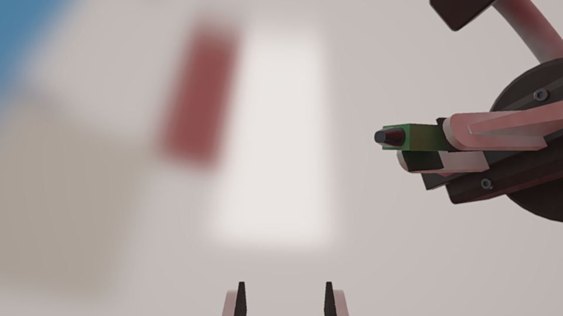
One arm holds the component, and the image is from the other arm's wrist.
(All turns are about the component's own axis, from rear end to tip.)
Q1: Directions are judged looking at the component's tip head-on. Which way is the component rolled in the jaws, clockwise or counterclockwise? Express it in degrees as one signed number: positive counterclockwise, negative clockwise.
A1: -23.2

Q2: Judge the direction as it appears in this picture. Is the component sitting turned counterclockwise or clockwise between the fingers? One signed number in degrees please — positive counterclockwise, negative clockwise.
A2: -23.2

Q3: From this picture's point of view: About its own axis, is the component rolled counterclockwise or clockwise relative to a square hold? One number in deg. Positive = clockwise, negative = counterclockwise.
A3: 23.2

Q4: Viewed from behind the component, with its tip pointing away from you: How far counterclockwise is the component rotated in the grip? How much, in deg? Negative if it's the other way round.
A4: 23.2
